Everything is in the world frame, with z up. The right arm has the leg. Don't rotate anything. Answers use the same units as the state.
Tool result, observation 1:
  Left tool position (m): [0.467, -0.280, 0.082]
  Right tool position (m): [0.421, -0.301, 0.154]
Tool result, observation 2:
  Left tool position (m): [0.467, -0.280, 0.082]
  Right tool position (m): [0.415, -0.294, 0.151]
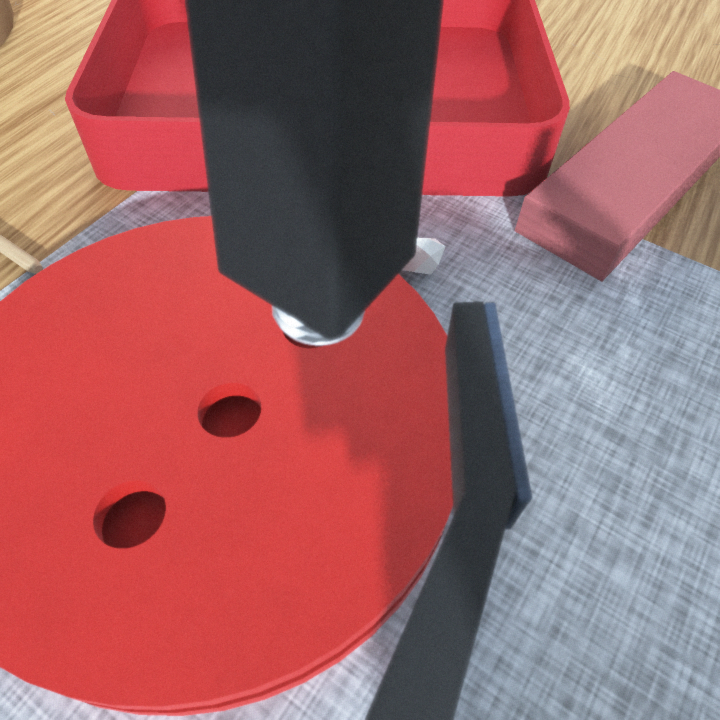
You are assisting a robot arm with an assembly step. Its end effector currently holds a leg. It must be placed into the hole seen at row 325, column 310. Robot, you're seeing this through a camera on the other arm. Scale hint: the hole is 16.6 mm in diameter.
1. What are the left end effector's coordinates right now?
[0.467, -0.280, 0.082]
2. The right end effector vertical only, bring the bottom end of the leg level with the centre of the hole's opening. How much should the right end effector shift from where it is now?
[0.000, 0.000, -0.058]
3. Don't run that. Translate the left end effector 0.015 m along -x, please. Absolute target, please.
[0.452, -0.280, 0.082]
